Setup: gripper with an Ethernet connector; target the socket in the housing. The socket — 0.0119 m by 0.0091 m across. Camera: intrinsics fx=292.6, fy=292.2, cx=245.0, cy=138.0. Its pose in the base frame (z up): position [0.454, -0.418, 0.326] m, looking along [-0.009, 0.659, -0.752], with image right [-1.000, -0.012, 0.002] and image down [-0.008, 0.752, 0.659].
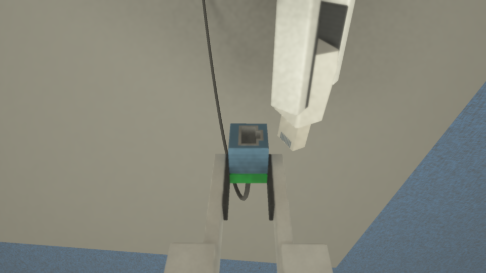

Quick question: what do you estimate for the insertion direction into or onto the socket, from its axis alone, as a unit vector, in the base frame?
[-0.02, 1.00, 0.01]
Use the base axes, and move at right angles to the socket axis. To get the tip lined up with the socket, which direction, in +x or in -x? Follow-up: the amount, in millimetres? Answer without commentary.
+x, 18.8 mm
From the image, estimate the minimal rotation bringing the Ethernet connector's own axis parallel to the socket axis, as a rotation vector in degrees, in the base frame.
[-1, 0, 5]
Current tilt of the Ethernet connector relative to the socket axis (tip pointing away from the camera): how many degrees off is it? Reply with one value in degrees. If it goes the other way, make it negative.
-1
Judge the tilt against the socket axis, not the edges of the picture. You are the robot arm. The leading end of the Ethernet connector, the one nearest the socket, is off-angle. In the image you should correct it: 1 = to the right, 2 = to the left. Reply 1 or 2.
1
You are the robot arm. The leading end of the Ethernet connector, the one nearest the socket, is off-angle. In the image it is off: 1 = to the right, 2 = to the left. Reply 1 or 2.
2
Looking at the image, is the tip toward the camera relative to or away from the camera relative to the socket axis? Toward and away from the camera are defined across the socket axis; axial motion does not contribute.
toward
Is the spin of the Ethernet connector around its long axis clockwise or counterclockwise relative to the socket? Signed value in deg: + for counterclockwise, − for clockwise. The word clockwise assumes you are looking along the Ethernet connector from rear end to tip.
+30
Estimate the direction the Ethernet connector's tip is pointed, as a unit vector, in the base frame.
[0.06, 1.00, 0.03]
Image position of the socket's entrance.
[248, 135]
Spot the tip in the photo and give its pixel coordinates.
[290, 141]
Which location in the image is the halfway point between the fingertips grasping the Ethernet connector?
[306, 92]
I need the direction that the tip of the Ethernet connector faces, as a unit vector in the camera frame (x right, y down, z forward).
[-0.07, 0.77, 0.64]
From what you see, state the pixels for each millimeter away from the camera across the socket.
1.4
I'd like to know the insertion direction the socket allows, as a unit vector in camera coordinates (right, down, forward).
[0.01, 0.76, 0.65]
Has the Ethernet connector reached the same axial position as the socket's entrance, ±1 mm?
yes
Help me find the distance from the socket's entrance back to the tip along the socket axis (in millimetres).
0.6 mm
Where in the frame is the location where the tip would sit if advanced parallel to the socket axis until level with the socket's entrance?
[290, 142]
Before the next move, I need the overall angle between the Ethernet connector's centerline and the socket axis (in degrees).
5°
